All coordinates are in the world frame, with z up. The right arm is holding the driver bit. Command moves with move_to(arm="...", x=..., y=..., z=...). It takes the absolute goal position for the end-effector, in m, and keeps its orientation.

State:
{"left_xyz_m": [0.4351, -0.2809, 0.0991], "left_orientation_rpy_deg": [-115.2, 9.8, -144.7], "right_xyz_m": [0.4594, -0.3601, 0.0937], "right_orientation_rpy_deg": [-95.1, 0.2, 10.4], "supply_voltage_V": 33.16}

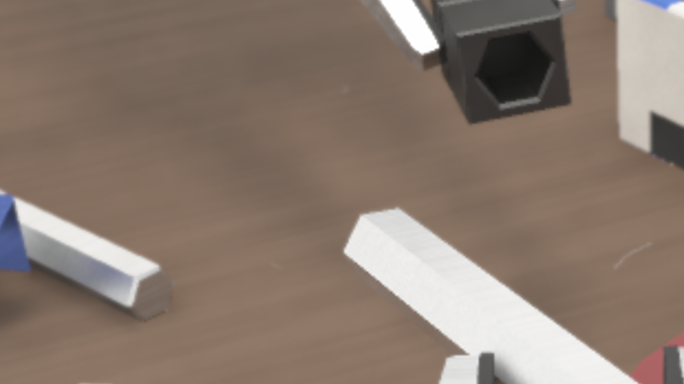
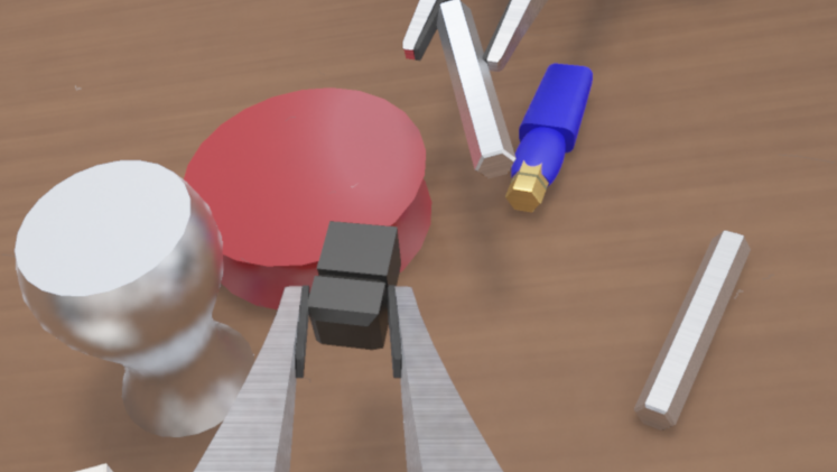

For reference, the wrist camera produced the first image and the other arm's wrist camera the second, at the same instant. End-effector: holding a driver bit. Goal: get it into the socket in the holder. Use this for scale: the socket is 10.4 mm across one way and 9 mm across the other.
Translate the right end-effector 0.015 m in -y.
move_to(arm="right", x=0.4594, y=-0.3751, z=0.0937)
